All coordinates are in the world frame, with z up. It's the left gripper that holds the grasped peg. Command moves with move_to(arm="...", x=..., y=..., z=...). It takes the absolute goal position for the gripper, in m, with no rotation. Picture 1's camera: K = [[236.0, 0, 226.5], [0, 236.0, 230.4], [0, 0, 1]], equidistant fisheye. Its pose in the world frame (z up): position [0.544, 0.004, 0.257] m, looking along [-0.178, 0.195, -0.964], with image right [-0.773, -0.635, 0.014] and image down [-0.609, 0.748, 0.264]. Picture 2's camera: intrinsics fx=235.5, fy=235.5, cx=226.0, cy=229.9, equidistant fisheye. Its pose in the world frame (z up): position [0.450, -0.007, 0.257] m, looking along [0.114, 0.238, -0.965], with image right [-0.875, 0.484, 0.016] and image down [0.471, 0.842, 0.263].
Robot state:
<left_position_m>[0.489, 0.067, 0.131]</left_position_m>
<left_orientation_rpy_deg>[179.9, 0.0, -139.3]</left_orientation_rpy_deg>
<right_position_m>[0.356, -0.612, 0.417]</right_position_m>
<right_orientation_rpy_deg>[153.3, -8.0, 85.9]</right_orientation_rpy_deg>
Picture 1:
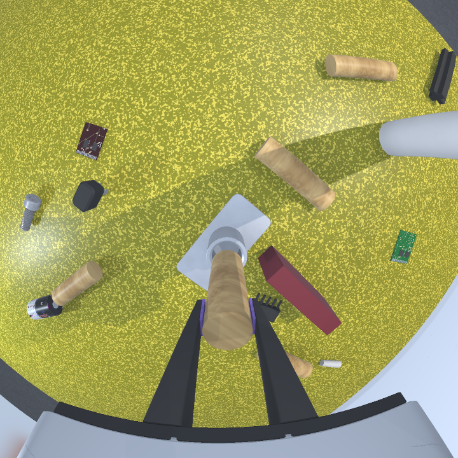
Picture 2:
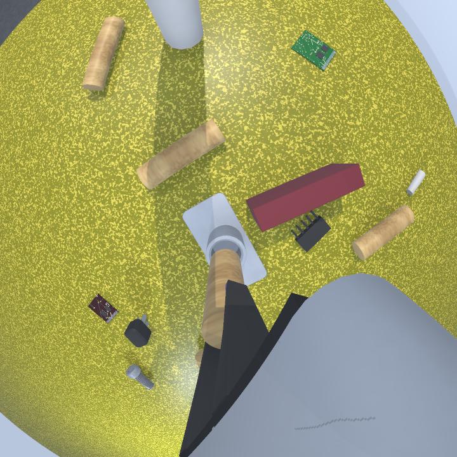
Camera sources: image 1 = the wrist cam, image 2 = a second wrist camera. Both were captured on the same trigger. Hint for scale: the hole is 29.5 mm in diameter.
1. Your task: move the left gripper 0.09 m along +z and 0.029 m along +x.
move_to(arm="left", x=0.518, y=0.067, z=0.221)
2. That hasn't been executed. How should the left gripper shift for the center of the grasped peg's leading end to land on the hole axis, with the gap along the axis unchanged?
move_to(arm="left", x=0.488, y=0.068, z=0.131)
